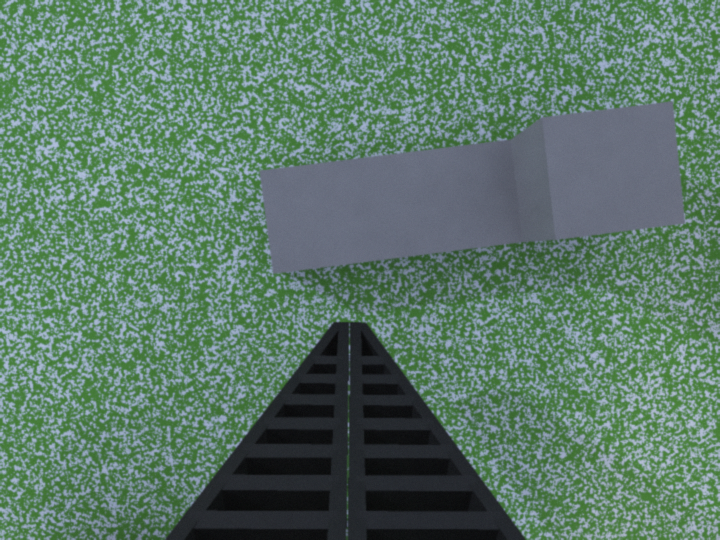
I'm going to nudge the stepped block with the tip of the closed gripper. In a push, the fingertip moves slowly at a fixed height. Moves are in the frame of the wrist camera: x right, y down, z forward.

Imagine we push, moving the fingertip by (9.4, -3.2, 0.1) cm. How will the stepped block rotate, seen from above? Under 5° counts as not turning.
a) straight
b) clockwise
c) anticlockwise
a
